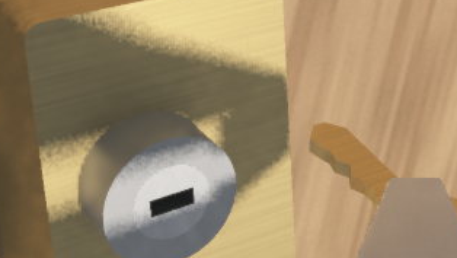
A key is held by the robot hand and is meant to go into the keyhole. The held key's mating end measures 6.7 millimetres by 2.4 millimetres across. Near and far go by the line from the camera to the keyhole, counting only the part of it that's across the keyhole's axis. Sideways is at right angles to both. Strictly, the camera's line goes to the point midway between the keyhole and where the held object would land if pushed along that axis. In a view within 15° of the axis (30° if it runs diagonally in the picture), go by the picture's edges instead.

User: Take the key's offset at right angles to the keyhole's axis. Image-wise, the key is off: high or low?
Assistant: High

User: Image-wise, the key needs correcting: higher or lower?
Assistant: Lower

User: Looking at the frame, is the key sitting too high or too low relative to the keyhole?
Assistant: Too high

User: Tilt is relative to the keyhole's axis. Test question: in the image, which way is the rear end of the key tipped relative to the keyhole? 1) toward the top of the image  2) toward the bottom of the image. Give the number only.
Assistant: 2

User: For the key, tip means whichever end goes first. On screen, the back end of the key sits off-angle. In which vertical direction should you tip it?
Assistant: Up

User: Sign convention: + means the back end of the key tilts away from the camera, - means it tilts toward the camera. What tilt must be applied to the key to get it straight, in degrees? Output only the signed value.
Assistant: -6.4

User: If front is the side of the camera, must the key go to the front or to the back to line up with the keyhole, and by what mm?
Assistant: To the front, 7.4 mm.

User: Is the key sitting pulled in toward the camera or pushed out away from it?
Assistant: Pushed out away from the camera, 7.4 mm.
